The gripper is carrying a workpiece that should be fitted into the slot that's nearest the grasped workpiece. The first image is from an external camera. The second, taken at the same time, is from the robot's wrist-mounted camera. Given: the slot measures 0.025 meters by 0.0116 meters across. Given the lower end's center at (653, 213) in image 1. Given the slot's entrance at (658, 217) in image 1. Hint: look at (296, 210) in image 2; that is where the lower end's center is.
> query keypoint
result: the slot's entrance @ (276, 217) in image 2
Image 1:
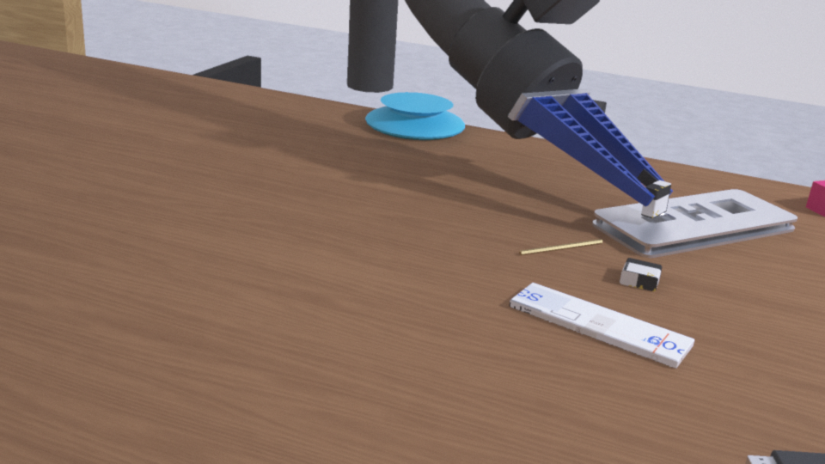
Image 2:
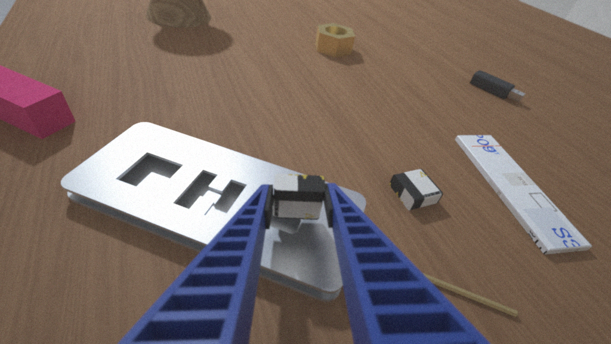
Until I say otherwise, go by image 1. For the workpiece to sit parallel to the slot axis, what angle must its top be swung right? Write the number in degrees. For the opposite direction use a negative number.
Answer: +2

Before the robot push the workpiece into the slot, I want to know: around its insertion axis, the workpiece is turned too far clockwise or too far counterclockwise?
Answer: Too far counterclockwise

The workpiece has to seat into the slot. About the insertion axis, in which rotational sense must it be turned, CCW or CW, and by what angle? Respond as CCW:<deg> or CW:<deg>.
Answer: CW:21

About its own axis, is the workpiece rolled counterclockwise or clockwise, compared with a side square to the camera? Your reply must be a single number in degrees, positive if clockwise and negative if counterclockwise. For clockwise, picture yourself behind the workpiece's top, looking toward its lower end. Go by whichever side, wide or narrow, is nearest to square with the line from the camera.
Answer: +23

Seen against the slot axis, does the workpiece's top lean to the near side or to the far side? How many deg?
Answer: Far side, 2°

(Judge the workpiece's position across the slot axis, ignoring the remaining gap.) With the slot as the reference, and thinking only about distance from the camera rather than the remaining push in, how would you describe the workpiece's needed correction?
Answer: Further from the camera

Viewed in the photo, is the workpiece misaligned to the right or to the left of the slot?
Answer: Left
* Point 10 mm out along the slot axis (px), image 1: (661, 205)
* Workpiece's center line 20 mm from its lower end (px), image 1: (658, 187)
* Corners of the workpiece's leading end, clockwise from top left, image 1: (640, 215), (654, 207), (667, 211), (652, 218)
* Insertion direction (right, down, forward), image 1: [-0.07, 0.91, 0.41]
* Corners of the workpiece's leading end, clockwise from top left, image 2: (273, 202), (318, 204), (319, 220), (272, 218)
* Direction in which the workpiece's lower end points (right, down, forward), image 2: [-0.10, 0.69, 0.72]
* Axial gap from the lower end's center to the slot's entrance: 6.4 mm
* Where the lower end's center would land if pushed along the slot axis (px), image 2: (295, 218)
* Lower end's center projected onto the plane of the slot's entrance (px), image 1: (652, 221)
